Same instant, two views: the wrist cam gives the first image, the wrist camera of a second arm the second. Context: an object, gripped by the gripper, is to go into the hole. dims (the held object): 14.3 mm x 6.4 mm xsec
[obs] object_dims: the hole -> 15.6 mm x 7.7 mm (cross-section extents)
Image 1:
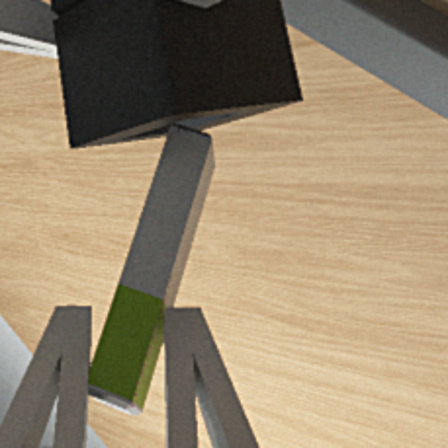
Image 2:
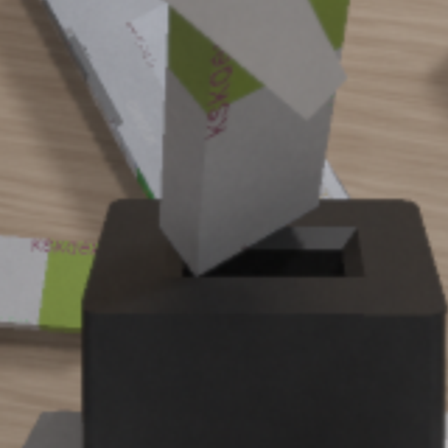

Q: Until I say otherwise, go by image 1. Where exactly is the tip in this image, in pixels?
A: [195, 142]
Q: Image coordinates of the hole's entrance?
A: [181, 126]
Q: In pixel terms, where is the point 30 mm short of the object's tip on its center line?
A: [128, 353]
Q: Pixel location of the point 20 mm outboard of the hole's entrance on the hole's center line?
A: [206, 264]
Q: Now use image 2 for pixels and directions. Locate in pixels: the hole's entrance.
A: [263, 250]
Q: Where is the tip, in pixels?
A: [239, 220]
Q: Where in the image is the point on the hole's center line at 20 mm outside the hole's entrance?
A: [263, 47]
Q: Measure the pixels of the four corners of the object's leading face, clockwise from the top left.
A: [170, 232], [277, 173], [306, 208], [198, 271]
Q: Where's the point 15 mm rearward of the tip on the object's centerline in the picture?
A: [249, 118]
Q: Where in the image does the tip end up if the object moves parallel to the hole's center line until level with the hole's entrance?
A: [239, 248]
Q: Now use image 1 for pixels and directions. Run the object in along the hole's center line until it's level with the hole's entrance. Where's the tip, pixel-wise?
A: [191, 123]
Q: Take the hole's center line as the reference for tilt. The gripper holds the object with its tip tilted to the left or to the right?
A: The tip is tilted to the right.
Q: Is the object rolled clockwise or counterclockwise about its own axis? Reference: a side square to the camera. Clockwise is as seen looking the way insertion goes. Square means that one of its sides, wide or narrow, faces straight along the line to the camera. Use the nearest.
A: counterclockwise
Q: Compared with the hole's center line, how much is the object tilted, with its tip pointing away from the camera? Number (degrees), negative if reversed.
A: +14
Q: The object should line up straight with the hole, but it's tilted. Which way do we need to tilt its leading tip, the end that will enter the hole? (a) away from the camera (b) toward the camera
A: b
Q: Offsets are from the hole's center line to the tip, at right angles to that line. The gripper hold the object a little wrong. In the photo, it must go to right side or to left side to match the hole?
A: Left side
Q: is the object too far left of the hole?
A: no
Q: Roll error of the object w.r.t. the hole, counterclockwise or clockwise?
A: counterclockwise
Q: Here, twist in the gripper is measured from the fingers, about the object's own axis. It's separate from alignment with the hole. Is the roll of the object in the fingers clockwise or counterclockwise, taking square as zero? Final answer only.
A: counterclockwise
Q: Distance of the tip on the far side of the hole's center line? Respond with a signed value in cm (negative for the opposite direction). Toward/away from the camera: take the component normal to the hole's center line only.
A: -0.2
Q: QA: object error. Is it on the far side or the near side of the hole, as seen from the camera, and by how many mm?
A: Near side, 2 mm
